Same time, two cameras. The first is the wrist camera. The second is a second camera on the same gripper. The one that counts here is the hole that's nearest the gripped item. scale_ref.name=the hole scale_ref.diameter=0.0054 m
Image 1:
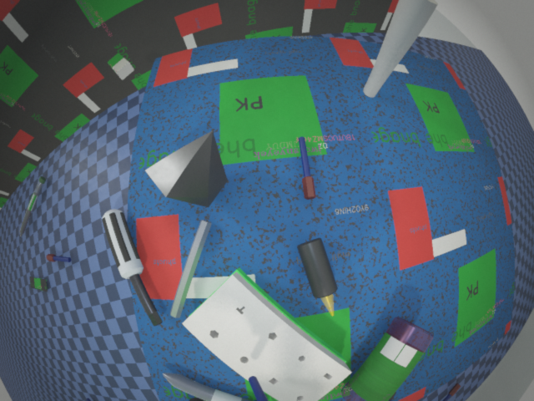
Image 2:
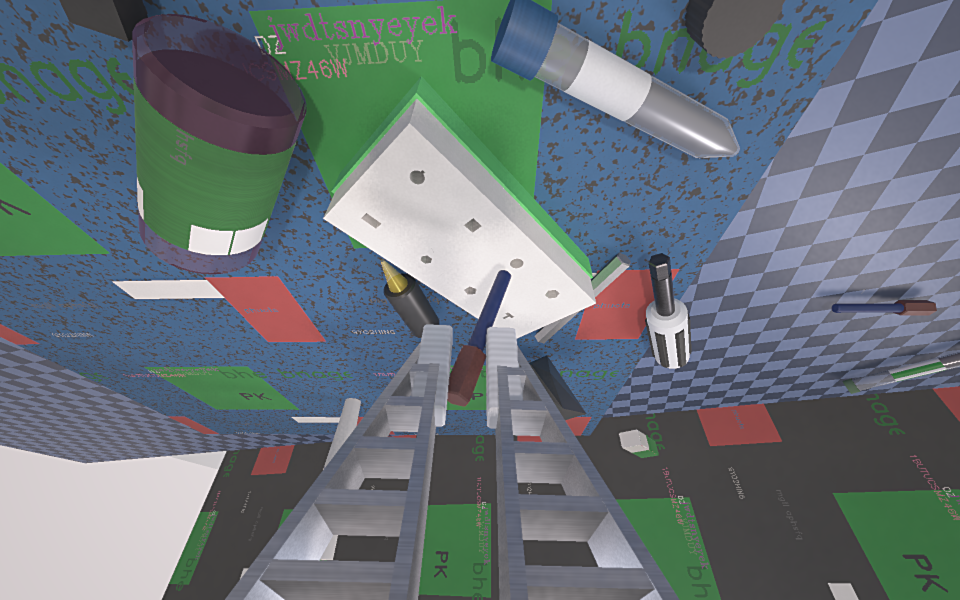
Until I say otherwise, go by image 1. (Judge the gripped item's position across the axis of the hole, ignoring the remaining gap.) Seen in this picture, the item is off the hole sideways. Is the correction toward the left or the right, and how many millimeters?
Toward the left, 6.9 mm
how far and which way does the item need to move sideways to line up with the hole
6.9 mm left
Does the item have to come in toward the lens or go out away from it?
in
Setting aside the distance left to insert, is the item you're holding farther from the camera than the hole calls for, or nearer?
Farther
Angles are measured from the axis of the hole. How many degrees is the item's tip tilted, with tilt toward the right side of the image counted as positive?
-17°
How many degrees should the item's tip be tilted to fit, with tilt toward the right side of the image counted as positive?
17°
